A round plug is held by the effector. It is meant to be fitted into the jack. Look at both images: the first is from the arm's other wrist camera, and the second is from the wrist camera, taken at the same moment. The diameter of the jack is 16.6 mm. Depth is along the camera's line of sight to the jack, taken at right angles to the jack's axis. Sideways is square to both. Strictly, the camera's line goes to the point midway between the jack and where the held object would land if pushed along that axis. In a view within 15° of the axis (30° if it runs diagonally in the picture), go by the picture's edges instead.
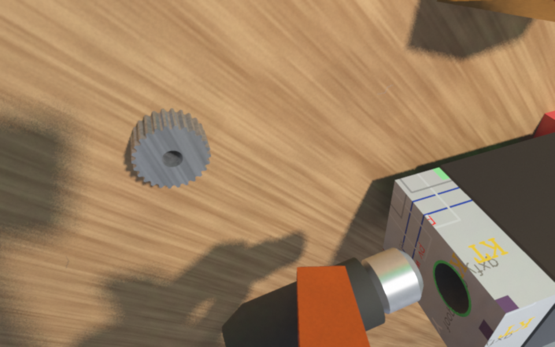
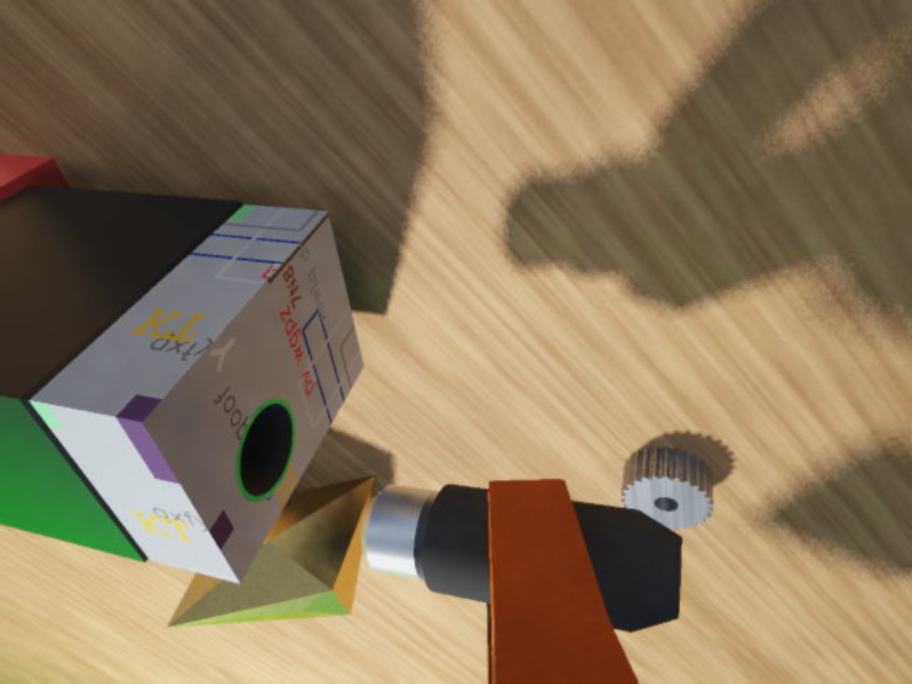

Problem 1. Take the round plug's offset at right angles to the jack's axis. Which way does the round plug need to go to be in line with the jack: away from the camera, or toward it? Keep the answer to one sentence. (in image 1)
It needs to go away from the camera.
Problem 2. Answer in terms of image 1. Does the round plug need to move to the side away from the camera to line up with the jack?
Yes
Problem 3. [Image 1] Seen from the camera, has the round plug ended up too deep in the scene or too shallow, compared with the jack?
Too shallow
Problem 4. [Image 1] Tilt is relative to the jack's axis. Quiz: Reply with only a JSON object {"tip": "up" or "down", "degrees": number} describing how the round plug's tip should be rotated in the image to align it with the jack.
{"tip": "down", "degrees": 3.9}
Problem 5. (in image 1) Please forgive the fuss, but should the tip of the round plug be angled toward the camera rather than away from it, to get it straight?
No
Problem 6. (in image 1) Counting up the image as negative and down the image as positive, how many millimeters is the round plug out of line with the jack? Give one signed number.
-8 mm
